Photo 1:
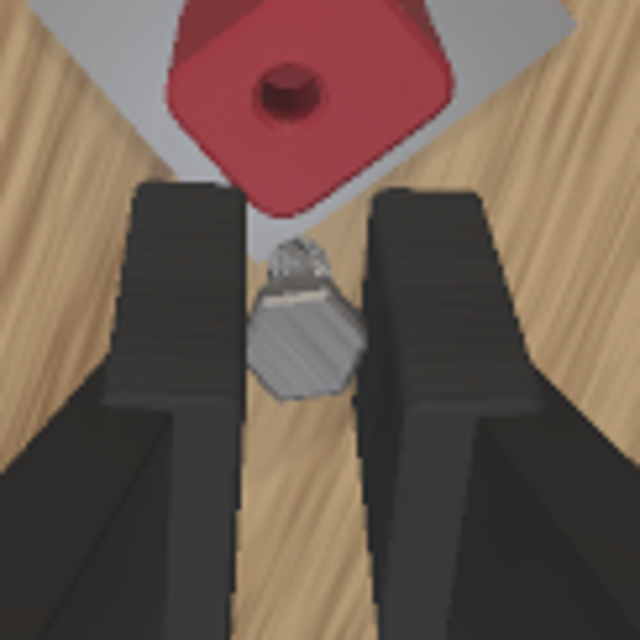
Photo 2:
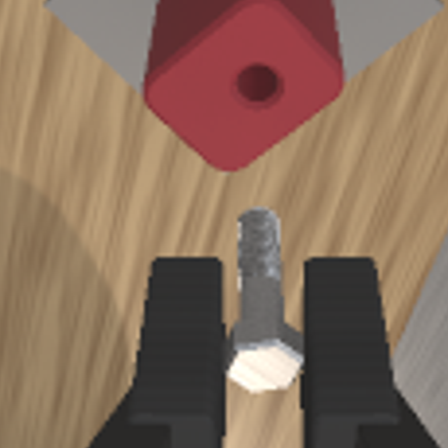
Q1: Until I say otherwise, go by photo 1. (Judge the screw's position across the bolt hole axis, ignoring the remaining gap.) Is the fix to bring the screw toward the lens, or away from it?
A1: Toward the lens, 2 mm.
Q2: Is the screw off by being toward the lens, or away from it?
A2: Away from the lens, 2 mm.
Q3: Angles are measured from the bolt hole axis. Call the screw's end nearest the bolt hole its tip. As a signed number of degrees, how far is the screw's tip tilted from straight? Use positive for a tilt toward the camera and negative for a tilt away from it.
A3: -9°
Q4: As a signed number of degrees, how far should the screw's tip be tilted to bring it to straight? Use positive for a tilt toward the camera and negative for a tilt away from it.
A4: +9°
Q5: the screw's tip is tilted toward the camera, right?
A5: no
